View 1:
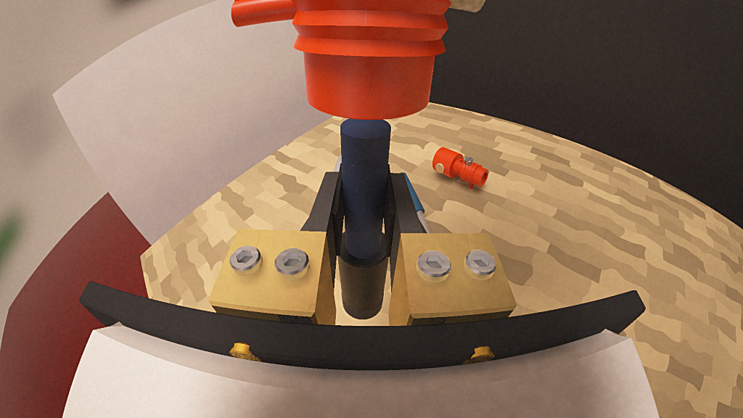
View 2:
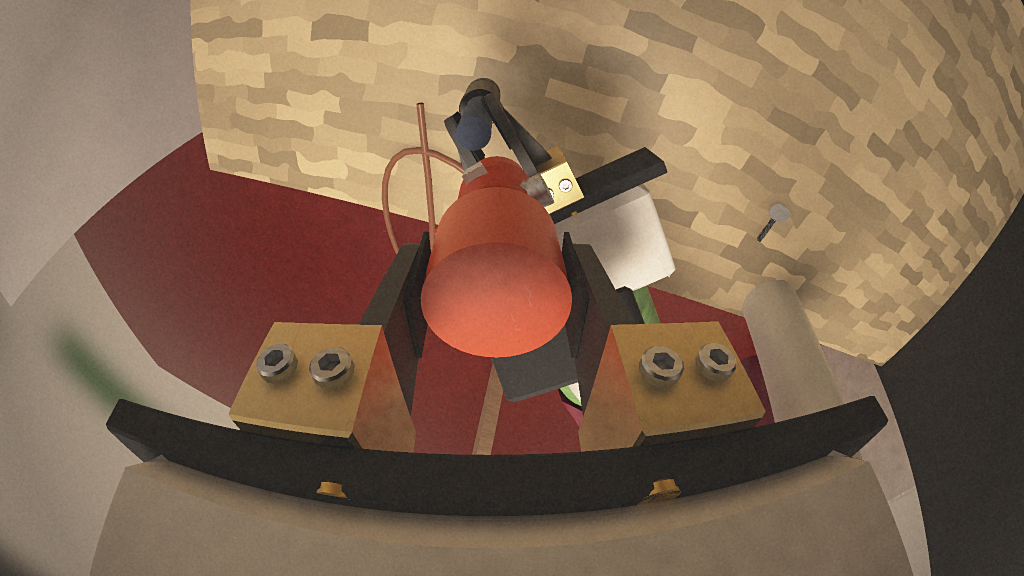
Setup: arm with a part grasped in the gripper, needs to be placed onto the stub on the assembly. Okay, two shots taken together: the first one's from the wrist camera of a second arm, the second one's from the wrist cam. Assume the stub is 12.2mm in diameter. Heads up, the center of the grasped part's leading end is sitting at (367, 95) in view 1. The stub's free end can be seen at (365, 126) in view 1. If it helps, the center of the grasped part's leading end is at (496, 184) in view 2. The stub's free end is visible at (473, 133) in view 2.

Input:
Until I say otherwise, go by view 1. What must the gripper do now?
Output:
Shift the part 15.7 mm to the far side. Then guide it straight on.
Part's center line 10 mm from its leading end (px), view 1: (369, 36)
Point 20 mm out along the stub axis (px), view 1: (368, 43)
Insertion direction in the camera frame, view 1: [-0.03, 0.72, 0.70]
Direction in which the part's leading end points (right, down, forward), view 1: [-0.03, 0.72, 0.70]
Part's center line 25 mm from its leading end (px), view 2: (496, 220)
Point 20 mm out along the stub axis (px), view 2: (469, 151)
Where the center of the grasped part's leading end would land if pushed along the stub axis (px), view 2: (496, 169)
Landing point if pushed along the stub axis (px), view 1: (366, 163)
